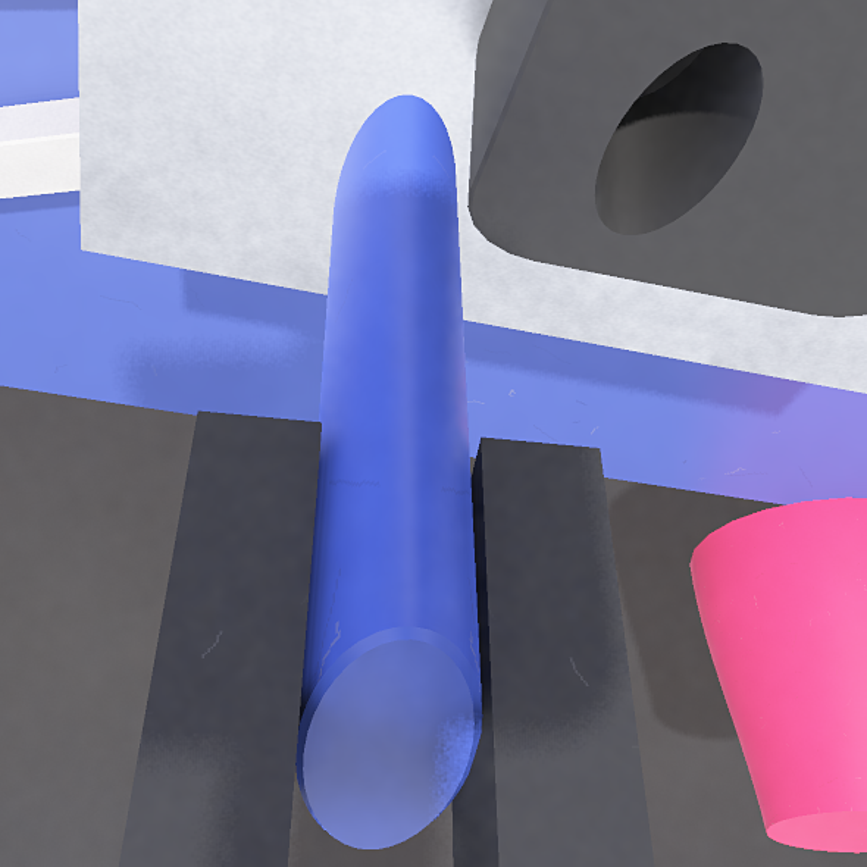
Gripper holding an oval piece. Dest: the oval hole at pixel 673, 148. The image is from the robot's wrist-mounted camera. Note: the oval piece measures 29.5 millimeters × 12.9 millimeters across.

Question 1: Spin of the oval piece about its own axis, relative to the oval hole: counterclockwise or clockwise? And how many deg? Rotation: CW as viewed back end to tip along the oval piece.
Counterclockwise, 6°

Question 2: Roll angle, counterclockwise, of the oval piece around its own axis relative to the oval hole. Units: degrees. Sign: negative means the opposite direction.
+6

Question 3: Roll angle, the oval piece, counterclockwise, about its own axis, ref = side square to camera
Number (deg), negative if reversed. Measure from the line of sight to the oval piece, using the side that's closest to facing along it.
-6

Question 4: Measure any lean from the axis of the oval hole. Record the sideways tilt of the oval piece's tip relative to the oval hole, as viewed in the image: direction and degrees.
Left, 5°

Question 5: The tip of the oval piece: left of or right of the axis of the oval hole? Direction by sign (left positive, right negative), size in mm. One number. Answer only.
+29.6

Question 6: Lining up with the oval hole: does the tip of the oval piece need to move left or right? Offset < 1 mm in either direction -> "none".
Right

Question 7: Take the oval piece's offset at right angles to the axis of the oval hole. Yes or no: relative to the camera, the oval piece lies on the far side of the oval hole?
Yes

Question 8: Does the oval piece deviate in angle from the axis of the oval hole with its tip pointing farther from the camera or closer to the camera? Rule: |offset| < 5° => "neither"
Farther
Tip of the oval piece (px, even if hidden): [393, 213]
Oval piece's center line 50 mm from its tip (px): [388, 580]
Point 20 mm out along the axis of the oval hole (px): [681, 303]
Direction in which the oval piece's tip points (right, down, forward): [-0.01, -0.71, 0.70]
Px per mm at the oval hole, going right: 9.6
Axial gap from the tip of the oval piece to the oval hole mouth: 6.1 mm
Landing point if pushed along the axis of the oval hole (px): [397, 169]
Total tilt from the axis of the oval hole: 16°
